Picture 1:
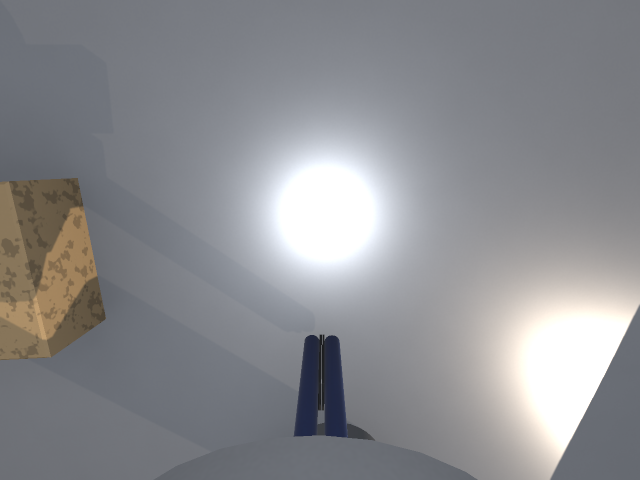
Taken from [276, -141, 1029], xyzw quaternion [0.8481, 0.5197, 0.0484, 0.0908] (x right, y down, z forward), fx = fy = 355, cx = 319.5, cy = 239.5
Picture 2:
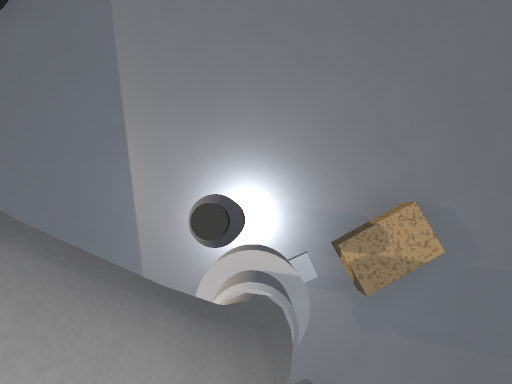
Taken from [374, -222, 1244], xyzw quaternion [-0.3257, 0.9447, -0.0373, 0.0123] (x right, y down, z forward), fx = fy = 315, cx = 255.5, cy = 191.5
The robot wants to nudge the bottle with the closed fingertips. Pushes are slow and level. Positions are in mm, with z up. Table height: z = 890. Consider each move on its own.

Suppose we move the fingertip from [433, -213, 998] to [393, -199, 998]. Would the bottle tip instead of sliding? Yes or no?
Yes

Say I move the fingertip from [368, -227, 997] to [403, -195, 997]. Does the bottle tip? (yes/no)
yes
